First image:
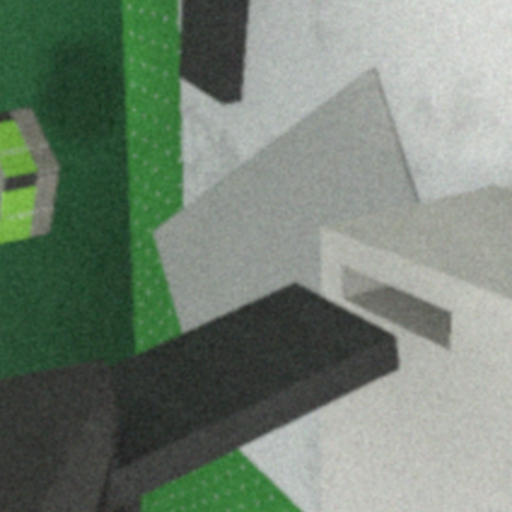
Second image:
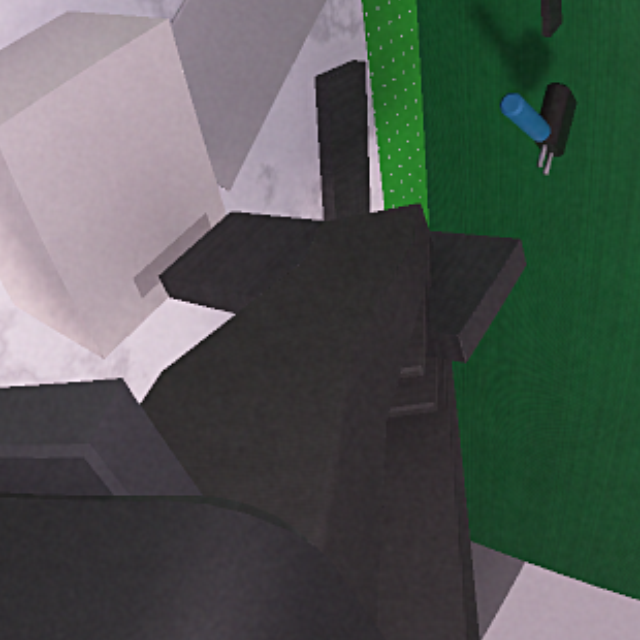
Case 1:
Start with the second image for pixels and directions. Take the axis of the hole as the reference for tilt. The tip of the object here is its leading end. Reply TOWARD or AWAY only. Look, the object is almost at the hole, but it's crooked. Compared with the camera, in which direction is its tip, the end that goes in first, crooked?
AWAY

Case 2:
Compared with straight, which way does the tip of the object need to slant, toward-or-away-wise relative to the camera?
Toward the camera

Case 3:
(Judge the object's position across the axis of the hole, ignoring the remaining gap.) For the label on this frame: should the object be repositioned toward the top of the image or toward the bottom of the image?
Bottom

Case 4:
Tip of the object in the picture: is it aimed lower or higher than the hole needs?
lower

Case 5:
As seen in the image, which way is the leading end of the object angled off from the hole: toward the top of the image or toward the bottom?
bottom
